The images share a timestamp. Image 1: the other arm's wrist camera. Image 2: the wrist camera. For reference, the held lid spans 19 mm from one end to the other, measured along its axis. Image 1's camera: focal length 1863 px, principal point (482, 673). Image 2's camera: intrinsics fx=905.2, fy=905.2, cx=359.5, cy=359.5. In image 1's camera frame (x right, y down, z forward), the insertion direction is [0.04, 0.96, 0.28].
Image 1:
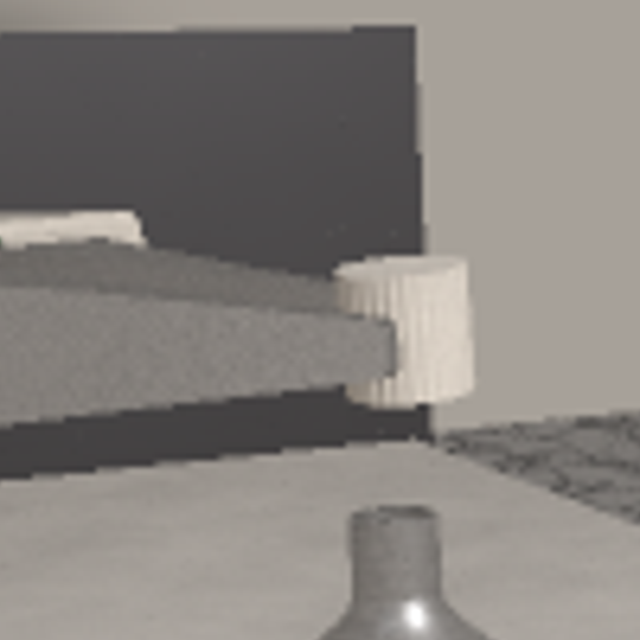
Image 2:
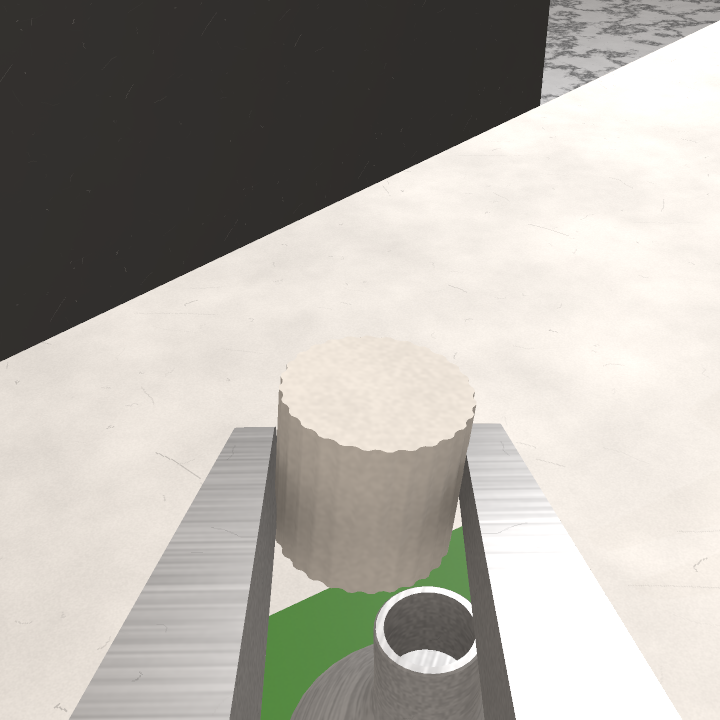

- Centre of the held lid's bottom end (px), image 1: (411, 390)
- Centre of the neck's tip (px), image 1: (393, 514)
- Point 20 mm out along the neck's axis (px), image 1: (386, 386)
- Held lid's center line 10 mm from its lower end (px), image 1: (405, 327)
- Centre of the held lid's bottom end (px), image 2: (362, 525)
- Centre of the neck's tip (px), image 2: (429, 628)
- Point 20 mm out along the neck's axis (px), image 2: (434, 512)
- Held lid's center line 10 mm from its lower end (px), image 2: (370, 459)
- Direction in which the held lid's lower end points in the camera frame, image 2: [-0.08, 0.83, 0.55]
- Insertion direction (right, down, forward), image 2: [0.02, 0.83, 0.56]
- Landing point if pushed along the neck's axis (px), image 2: (364, 629)
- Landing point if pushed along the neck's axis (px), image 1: (416, 504)
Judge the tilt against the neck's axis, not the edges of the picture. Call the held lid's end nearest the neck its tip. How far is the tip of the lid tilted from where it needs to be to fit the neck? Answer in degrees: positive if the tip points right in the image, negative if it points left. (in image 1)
+2°
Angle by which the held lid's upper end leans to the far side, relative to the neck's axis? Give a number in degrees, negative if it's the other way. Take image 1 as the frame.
-5
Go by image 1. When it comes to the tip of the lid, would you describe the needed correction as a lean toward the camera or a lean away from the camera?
Toward
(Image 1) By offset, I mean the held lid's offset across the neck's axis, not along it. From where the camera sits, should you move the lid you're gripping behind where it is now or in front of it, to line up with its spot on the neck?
In front
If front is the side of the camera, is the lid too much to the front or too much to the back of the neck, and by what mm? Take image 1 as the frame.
Too much to the back, 7 mm.
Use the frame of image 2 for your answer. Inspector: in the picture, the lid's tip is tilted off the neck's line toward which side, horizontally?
Left
